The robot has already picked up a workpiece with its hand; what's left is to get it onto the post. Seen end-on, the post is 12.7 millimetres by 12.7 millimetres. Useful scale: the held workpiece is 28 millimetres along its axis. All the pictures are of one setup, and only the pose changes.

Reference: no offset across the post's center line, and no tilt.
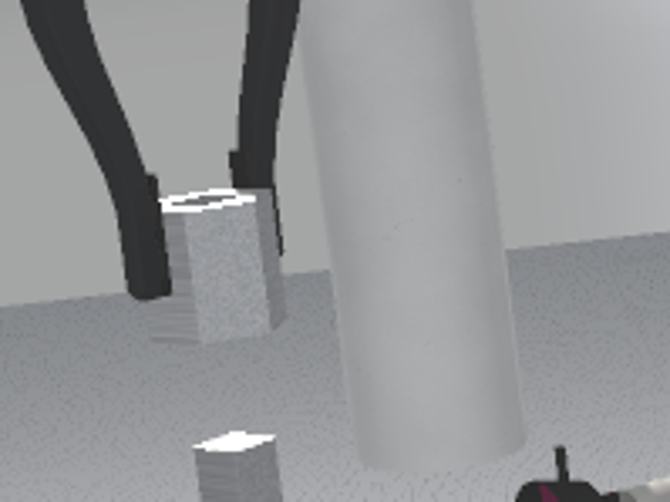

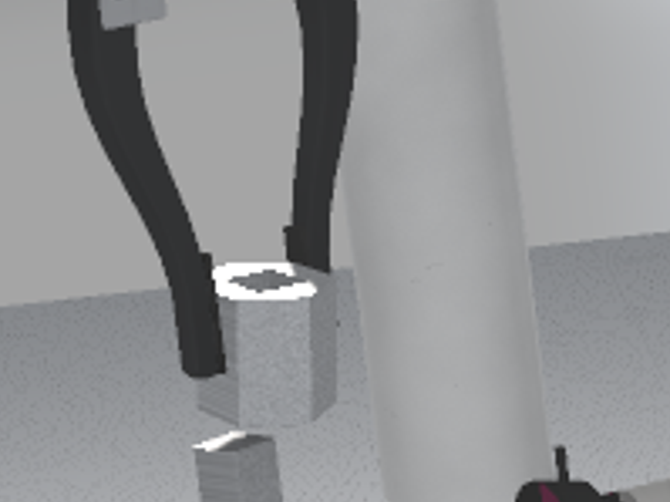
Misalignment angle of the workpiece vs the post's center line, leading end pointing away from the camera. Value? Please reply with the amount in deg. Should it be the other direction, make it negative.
7

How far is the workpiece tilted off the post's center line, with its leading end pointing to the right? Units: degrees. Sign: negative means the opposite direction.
-6
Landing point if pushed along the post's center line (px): (270, 432)
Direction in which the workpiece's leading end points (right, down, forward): [0.04, 0.97, 0.25]
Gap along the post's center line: 6 mm

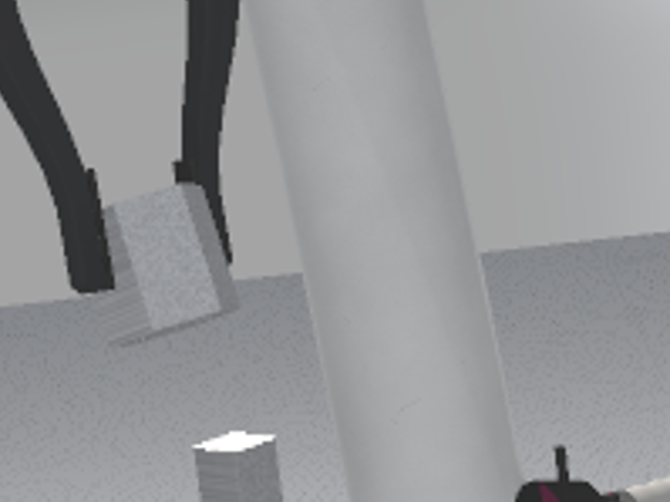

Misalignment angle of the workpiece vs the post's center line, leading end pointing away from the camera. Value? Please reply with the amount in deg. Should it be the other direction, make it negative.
-14

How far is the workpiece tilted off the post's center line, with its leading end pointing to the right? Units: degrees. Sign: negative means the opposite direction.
10
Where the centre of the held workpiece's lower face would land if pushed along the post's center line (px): (191, 443)
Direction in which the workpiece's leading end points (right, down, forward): [0.30, 0.95, -0.12]
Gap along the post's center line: 25 mm

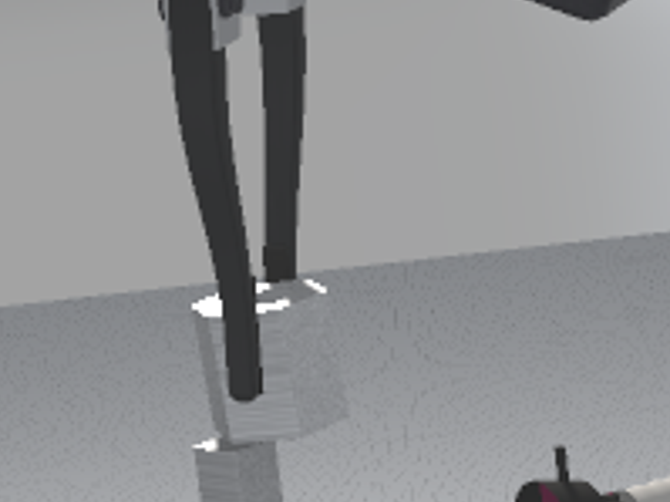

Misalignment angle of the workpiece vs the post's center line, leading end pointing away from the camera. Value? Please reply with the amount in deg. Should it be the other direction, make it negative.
2

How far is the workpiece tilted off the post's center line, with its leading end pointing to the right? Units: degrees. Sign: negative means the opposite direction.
3
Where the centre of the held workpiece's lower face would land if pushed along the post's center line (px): (282, 429)
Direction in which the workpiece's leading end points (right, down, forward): [0.19, 0.97, 0.15]
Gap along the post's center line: 1 mm

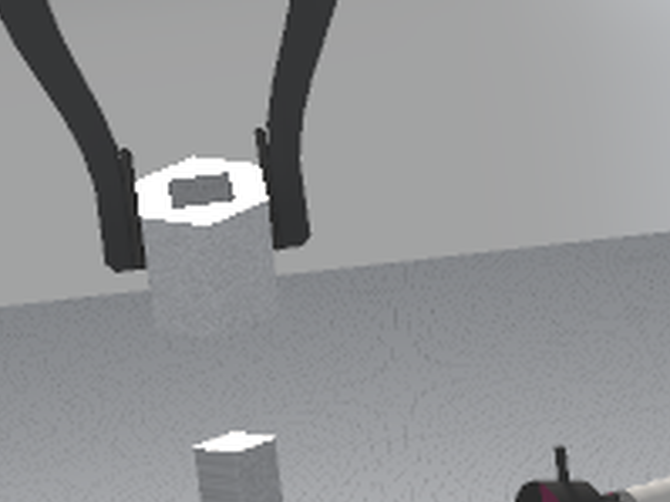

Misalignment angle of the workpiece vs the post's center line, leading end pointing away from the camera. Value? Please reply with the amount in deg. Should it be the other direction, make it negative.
21

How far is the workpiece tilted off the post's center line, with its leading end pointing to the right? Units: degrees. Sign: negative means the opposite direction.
-1
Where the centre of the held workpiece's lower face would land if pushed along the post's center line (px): (231, 438)
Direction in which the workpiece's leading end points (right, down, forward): [0.13, 0.87, 0.47]
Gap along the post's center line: 29 mm

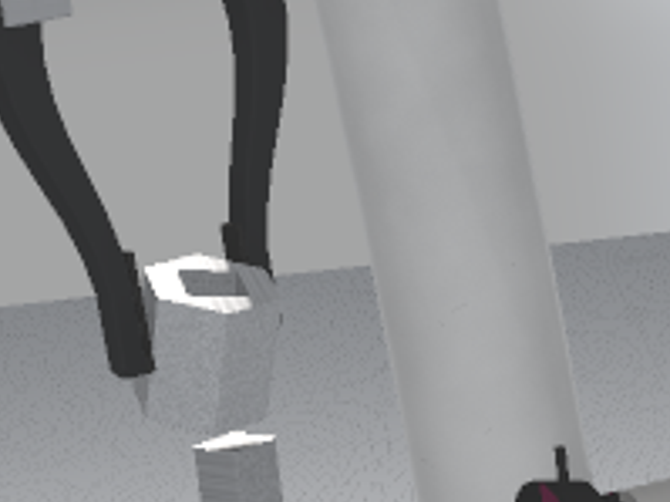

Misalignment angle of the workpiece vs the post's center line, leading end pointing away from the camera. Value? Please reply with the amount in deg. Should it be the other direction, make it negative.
14

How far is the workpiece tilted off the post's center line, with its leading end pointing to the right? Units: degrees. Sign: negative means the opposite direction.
-13
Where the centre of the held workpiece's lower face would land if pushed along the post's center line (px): (204, 444)
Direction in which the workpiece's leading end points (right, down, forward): [-0.07, 0.93, 0.37]
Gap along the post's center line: 9 mm

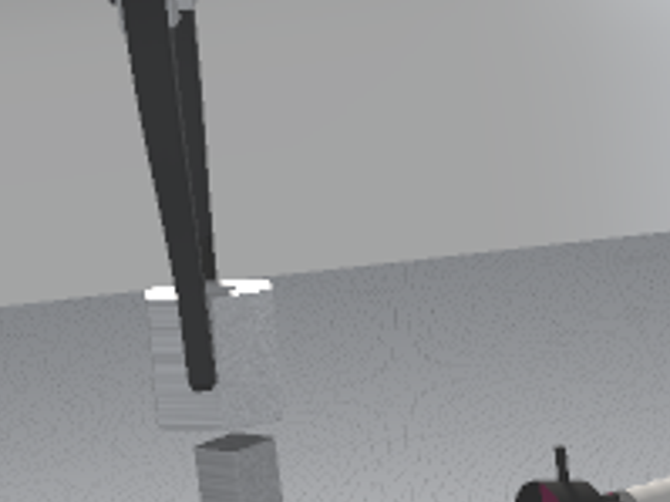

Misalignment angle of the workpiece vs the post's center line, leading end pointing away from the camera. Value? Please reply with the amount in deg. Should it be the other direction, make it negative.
-2

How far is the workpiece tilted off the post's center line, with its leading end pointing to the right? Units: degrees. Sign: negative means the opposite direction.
-3
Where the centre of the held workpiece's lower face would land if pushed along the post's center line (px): (221, 441)
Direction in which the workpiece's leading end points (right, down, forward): [0.09, 0.99, 0.08]
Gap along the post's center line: 5 mm

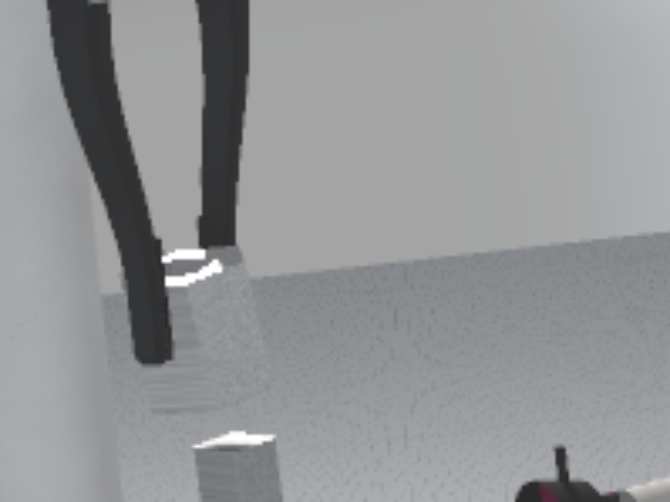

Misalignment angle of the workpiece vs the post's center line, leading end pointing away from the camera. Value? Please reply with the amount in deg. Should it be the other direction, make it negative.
4

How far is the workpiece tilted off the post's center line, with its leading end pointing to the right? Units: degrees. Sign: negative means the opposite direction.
5
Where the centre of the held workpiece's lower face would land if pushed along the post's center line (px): (216, 440)
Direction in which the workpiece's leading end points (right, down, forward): [0.24, 0.95, 0.19]
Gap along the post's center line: 11 mm
